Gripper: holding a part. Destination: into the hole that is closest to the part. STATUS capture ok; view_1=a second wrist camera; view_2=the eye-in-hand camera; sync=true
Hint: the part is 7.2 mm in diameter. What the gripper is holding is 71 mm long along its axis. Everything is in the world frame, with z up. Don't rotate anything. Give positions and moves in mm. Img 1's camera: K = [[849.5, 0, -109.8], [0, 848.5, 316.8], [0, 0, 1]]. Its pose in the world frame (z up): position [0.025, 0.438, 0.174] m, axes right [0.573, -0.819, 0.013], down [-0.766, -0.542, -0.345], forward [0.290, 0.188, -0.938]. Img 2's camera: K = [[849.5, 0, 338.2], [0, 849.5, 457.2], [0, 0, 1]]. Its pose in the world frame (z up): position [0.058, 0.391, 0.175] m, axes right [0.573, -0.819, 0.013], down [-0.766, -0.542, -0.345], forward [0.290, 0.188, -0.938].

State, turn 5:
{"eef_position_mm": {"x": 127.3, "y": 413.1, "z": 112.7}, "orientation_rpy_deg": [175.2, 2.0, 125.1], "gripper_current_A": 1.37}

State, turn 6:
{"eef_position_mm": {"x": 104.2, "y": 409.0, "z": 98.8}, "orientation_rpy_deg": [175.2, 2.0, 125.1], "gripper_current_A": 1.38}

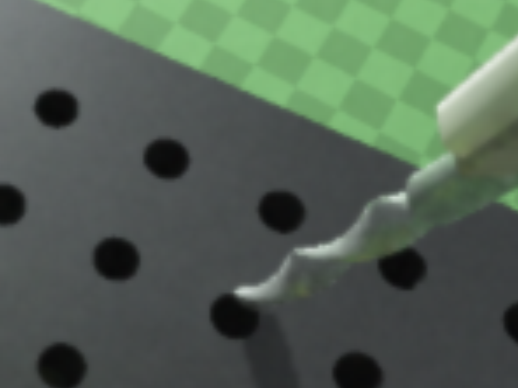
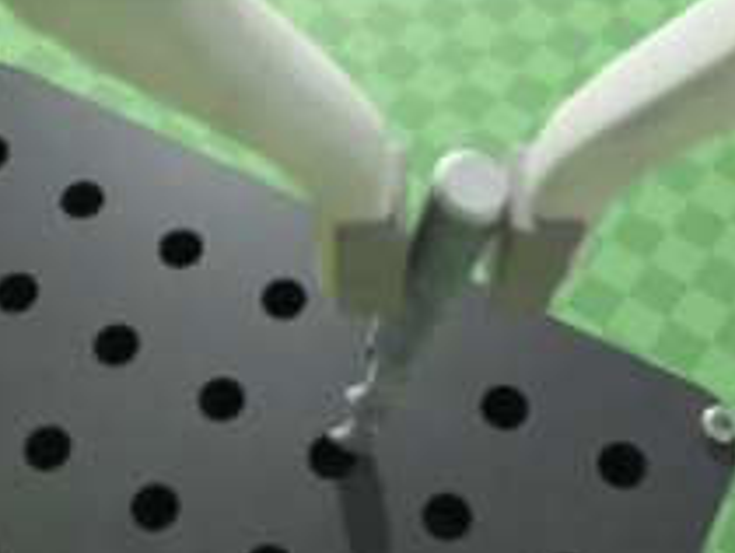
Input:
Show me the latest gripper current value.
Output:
1.38 A
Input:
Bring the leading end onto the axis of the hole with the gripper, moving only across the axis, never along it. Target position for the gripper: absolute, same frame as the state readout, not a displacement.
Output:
{"x": 100.5, "y": 410.3, "z": 98.5}
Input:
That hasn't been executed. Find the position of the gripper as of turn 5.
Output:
{"x": 127.3, "y": 413.1, "z": 112.7}
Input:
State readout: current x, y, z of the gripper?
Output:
{"x": 104.2, "y": 409.0, "z": 98.8}
